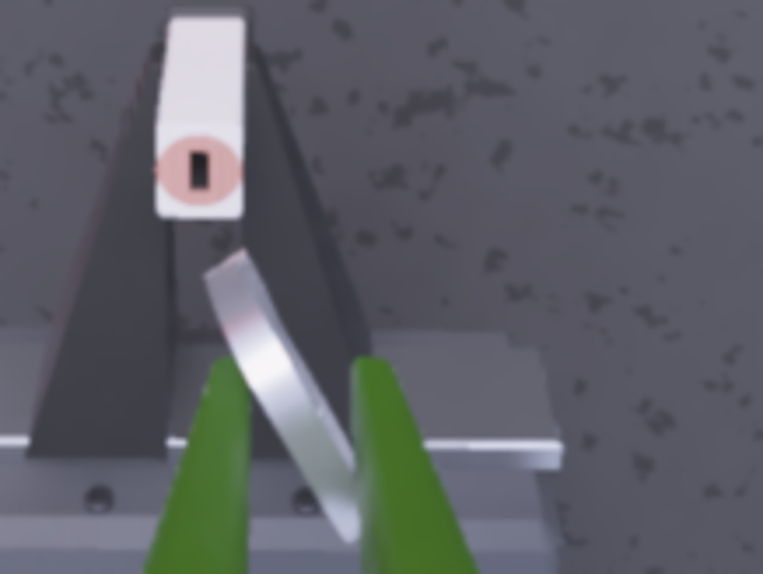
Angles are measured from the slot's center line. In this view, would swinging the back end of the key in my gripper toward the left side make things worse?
No
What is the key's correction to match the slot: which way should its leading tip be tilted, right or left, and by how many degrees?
Right, 7 degrees
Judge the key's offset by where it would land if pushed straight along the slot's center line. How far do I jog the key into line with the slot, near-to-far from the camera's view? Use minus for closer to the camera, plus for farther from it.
+4.4 mm
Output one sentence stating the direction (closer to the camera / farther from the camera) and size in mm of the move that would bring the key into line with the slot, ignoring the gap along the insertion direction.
Move it 4.4 mm farther from the camera.
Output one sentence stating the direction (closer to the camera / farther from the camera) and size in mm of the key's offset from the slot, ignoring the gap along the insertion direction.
The key is 4.4 mm closer to the camera.
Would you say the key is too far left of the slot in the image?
No
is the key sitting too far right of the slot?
yes
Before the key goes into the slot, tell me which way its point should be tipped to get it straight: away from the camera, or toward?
Toward
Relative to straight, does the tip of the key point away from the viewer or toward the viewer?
away
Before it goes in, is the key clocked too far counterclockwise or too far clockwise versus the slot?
counterclockwise
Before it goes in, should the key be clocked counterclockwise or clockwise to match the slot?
clockwise
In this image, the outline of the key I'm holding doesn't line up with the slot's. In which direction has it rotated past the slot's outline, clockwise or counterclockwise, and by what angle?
Counterclockwise, 29°.
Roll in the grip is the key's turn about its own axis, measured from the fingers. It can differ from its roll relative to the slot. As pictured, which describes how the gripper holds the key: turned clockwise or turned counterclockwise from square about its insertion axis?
It's held turned counterclockwise from square.
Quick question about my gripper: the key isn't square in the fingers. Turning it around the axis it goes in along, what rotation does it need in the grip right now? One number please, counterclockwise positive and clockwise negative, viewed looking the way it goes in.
-30°
